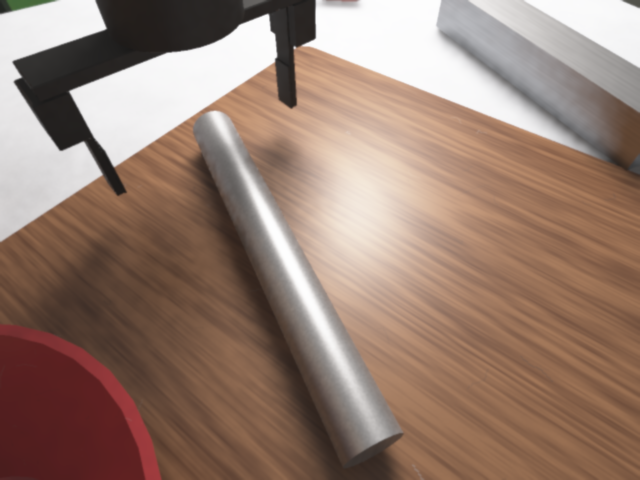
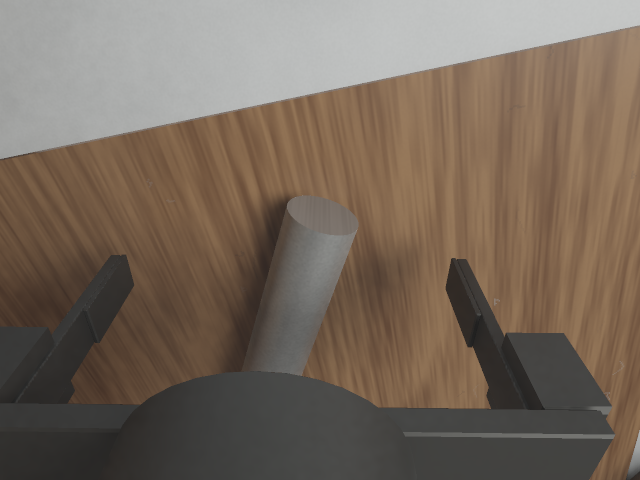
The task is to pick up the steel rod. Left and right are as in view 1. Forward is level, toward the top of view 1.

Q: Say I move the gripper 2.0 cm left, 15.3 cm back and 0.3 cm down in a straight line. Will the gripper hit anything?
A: Yes.
